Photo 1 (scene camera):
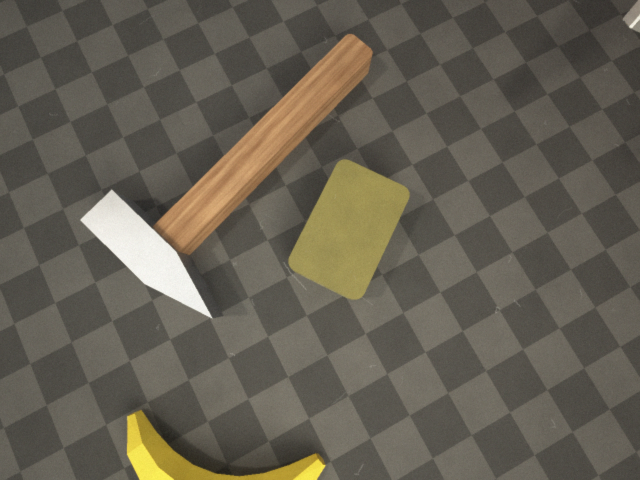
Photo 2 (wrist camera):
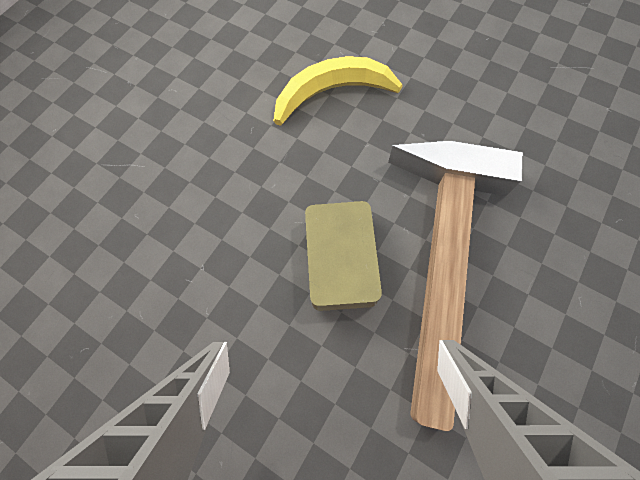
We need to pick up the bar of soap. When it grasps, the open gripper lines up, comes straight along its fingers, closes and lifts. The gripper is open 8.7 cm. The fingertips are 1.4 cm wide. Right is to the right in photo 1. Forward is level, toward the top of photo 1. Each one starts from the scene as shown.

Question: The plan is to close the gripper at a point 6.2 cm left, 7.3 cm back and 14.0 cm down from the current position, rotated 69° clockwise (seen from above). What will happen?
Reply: A finger hits the bar of soap on the way in.

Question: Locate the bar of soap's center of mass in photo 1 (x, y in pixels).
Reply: (348, 230)

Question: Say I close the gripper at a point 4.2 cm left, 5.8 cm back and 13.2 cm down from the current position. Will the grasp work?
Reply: Yes

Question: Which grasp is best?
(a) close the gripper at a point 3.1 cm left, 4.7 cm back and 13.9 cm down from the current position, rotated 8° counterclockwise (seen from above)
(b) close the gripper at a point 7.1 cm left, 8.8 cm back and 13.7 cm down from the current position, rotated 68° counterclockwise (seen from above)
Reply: (a)
